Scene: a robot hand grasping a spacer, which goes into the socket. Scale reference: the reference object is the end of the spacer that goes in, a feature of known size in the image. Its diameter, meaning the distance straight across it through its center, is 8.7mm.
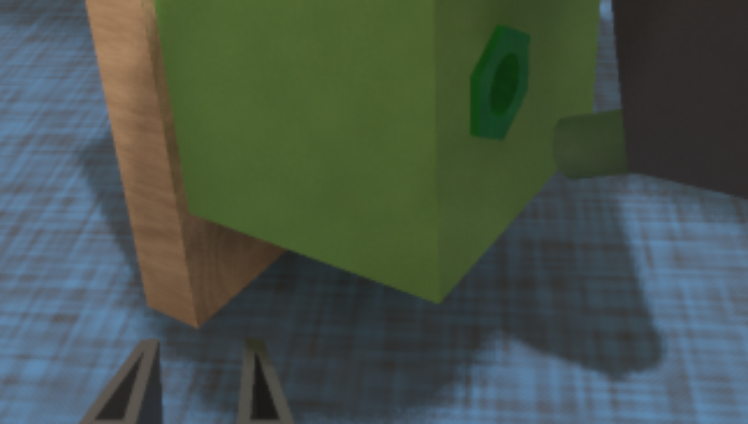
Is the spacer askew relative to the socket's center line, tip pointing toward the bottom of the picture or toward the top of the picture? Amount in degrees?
Down, 18.3 deg

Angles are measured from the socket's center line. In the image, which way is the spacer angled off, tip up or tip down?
Tip down

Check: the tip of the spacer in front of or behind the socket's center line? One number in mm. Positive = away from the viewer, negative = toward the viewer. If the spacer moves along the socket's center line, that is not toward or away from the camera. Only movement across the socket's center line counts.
4

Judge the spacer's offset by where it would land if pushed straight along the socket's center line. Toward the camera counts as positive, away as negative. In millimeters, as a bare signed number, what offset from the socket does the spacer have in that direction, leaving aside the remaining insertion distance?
-4

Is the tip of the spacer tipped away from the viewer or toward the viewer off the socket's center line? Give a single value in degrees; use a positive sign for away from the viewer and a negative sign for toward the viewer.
16.3

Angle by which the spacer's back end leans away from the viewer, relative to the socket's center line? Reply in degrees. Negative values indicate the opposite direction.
-16.3

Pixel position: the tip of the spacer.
(570, 147)

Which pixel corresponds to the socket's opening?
(505, 85)

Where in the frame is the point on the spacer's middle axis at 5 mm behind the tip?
(603, 144)

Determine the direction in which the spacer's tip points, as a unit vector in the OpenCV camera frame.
[-0.66, 0.10, 0.75]

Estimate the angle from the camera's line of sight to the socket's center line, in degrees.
67.6 deg

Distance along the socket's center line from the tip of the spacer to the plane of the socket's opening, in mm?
10 mm

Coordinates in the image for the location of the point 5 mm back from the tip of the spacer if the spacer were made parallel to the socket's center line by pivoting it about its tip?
(606, 156)

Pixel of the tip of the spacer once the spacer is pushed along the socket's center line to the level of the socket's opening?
(503, 131)
